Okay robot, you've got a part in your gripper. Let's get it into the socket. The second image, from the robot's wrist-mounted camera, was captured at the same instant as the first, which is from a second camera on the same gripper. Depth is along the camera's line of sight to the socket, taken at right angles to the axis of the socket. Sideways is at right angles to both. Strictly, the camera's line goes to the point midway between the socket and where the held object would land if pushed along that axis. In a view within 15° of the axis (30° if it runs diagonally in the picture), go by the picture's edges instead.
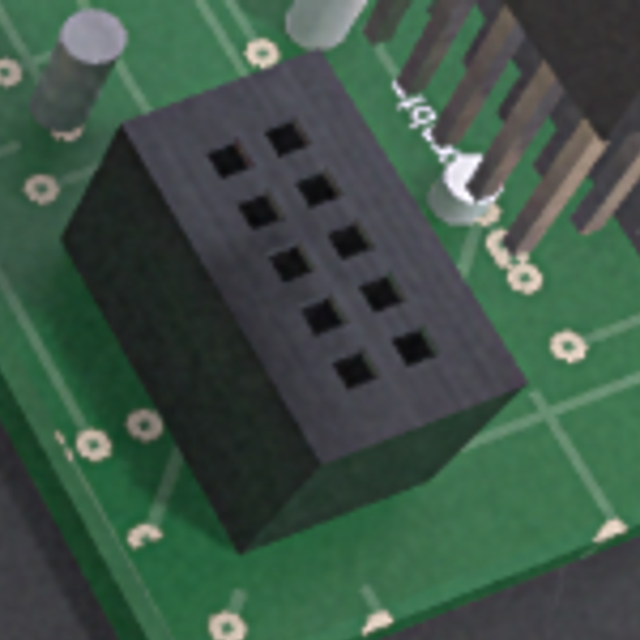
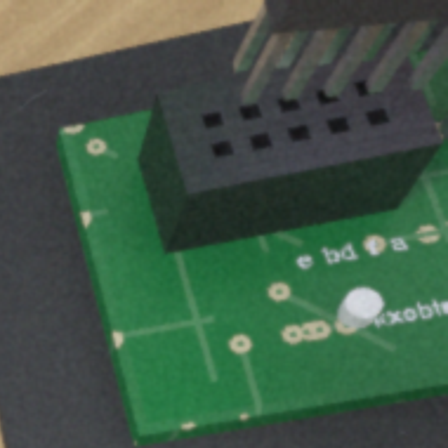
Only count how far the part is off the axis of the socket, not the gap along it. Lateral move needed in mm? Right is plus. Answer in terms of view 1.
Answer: -2.5 mm

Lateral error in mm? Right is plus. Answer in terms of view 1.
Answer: 2.5 mm

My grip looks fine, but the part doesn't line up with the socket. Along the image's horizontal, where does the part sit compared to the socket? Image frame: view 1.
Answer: To the right of it.

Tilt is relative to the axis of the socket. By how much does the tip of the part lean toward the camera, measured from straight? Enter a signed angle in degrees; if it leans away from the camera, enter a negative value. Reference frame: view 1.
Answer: 3°

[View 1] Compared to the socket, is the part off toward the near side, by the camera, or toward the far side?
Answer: Toward the far side, 2.2 mm.

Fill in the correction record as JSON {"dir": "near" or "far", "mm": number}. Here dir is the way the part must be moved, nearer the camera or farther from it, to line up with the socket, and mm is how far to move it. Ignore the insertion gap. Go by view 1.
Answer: {"dir": "near", "mm": 2.2}

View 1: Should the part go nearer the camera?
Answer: Yes

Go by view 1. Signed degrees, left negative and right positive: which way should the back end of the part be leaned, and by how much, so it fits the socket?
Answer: +6°

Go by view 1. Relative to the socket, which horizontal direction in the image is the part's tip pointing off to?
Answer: Right

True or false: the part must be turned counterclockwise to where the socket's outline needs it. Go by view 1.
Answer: True

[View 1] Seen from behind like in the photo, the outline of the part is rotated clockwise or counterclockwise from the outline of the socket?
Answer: clockwise
